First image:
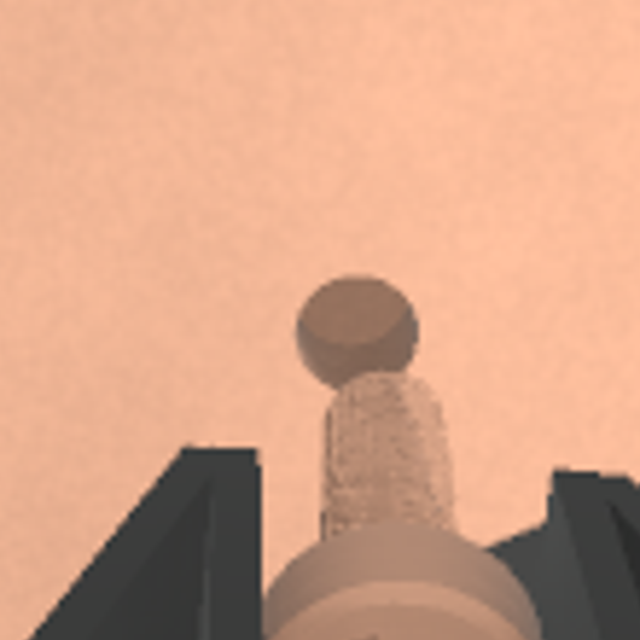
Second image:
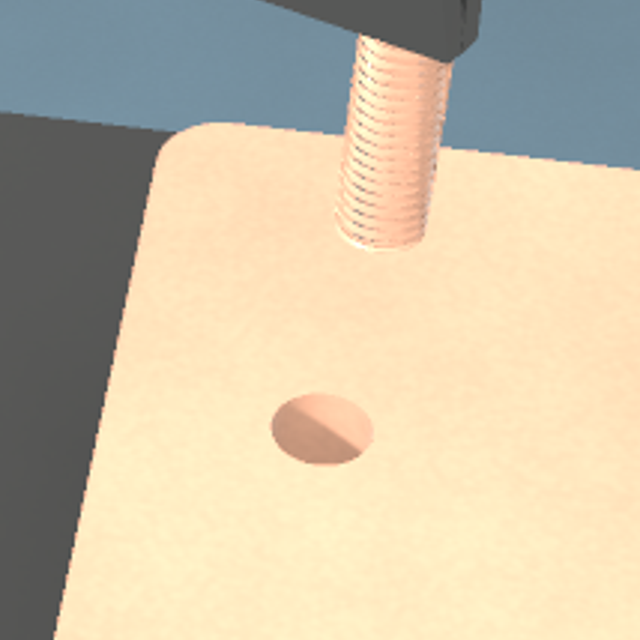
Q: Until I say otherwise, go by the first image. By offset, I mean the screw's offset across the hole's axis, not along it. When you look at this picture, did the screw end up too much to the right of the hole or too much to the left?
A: right
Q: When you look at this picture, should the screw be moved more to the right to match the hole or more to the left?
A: left
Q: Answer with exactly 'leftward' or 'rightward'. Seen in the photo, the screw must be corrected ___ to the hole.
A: leftward
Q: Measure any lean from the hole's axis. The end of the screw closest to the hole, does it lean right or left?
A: It leans right.
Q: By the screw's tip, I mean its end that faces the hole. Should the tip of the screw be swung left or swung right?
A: It should be swung left.
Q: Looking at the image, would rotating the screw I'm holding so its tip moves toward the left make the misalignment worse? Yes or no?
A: No
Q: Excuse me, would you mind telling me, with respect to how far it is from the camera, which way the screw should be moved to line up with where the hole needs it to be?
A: Farther from the camera
